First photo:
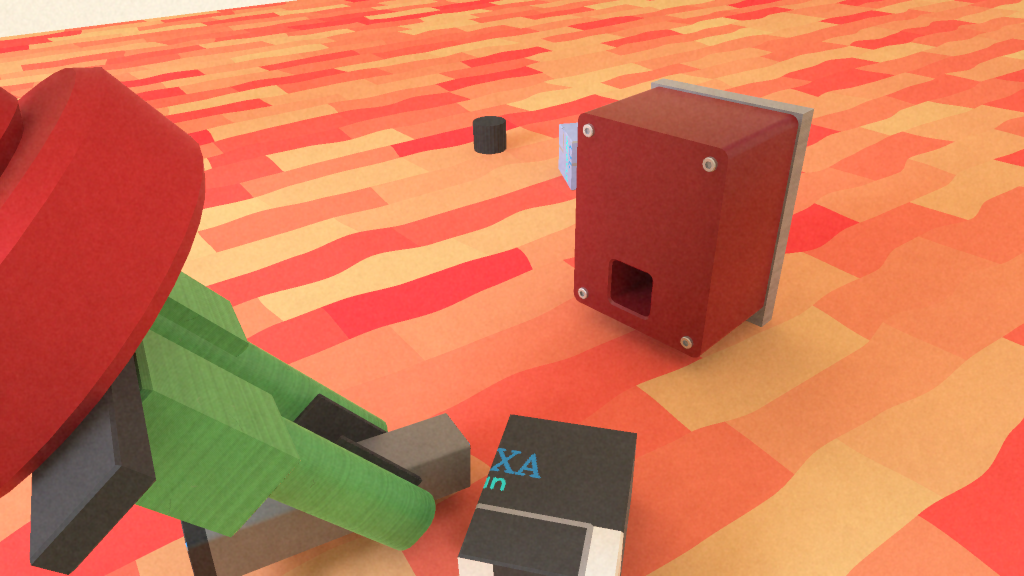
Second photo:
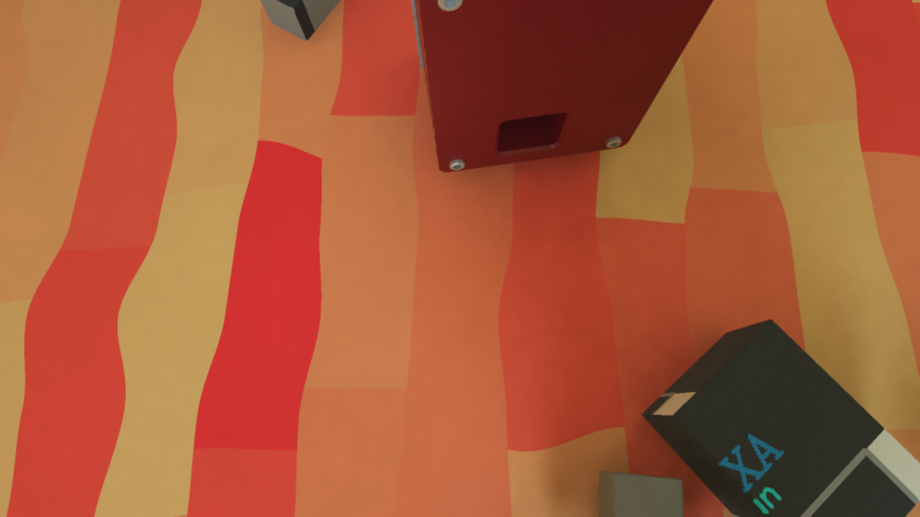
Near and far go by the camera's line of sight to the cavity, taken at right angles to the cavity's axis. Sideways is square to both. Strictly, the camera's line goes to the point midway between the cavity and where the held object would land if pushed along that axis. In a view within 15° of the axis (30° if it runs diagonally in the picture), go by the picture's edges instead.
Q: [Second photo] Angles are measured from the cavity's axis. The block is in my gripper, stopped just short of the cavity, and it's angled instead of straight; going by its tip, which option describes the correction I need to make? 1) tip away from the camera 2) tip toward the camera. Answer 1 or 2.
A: 2
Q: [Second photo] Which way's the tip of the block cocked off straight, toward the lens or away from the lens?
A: Away
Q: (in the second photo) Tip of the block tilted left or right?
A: Right
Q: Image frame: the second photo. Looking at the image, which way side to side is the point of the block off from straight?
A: Right
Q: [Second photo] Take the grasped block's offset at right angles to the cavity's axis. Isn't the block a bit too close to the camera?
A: No
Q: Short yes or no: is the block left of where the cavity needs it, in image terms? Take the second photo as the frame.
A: No
